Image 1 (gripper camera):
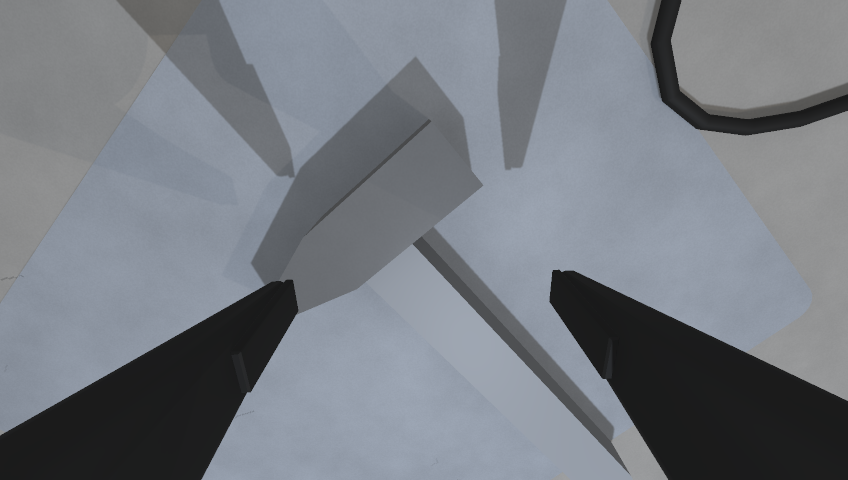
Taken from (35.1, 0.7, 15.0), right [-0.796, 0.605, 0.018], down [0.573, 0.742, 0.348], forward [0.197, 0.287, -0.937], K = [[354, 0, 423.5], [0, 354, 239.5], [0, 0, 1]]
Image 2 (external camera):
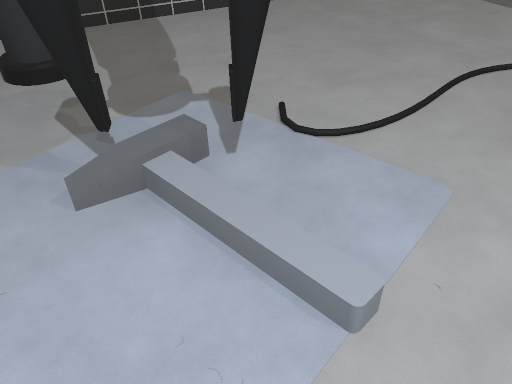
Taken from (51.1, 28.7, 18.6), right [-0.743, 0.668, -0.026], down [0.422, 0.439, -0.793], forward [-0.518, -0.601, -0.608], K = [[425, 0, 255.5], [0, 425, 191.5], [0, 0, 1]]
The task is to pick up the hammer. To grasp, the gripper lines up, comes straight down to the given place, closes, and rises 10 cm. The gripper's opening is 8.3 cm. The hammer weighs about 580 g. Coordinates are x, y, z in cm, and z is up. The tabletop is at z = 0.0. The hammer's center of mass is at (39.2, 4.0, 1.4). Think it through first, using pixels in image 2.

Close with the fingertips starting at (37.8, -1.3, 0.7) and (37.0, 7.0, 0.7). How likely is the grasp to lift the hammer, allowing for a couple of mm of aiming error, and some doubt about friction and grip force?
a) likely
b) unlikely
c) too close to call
Open fingertips: (141, 137) and (208, 173)
Their height above the table: 0.7 cm
Way in: clear.
The fingers overlap it by 2.1 cm from their tips.
Width at the pads: 2.7 cm
Once gripped, the pads press on it head-on.
Weight: about 580 g
Center of mass: (159, 161), 2.2 cm horizontally from the middle of where it's gripped
The pads can hold that.
Answer: a
